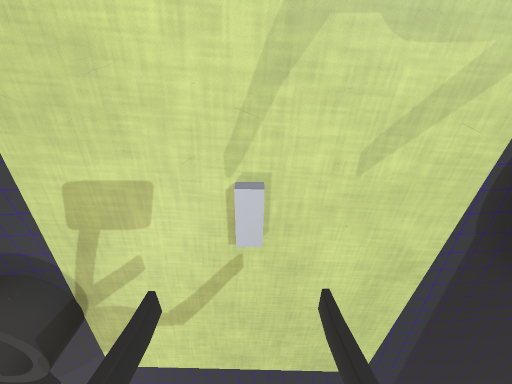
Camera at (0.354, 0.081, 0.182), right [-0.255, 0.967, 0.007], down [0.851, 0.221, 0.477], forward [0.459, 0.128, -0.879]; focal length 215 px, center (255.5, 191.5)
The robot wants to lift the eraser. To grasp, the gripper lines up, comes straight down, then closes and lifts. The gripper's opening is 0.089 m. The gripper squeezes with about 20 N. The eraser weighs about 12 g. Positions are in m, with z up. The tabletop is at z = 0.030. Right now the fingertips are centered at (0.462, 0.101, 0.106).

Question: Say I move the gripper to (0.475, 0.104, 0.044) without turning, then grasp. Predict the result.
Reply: The fingers miss it, and close on air.

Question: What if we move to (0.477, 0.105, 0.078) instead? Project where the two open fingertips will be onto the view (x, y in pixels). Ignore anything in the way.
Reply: (179, 279) and (306, 277)

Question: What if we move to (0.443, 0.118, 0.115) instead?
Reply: (191, 300) and (372, 297)

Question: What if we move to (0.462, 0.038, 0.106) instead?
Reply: (34, 282) and (206, 280)

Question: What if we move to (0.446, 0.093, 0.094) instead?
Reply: (154, 262) and (312, 259)

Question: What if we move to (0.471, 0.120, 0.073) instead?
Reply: (203, 270) and (327, 268)

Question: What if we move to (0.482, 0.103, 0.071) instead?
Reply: (179, 274) and (299, 272)

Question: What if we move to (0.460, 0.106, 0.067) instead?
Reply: (188, 250) and (313, 249)
